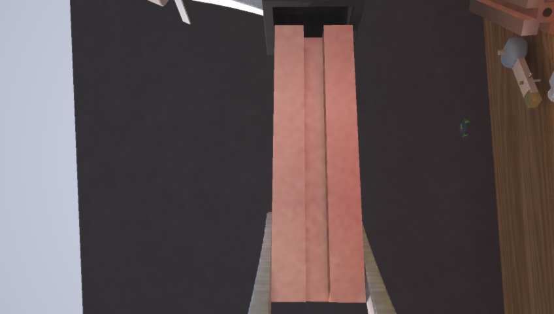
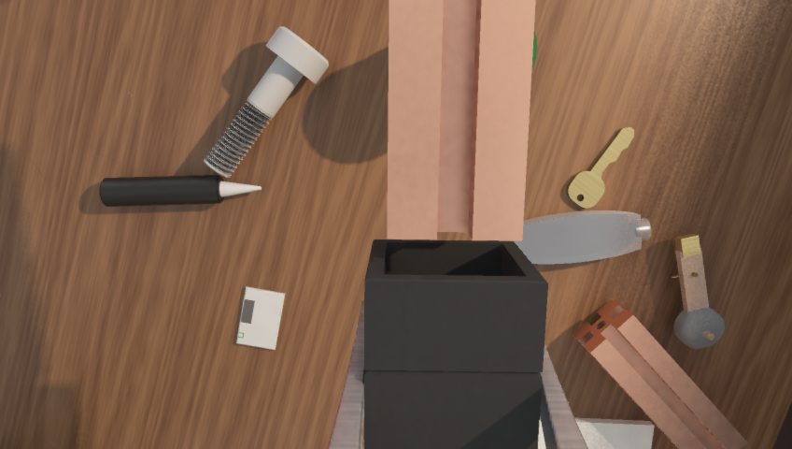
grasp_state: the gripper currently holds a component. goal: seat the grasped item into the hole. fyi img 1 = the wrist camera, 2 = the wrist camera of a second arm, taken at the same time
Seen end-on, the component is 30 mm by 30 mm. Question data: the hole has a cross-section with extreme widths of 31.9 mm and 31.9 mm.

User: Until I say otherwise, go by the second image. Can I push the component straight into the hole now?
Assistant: Yes. It's lined up and straight, so guide it straight in.
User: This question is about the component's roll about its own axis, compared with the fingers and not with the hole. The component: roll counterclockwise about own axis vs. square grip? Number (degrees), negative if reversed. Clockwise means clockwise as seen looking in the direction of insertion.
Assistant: 1
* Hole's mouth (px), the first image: (311, 30)
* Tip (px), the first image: (311, 46)
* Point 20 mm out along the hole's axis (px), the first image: (311, 72)
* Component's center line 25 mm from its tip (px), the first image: (312, 100)
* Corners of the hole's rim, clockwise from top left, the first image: (272, 7), (354, 6), (344, 50), (275, 51)
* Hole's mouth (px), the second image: (449, 257)
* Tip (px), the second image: (449, 226)
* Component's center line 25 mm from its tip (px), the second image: (452, 123)
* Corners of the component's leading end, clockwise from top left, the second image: (389, 214), (500, 216), (522, 240), (386, 239)
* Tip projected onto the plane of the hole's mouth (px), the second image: (448, 257)
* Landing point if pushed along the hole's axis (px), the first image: (311, 30)
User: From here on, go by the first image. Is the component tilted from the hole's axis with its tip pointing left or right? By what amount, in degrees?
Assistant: 0°
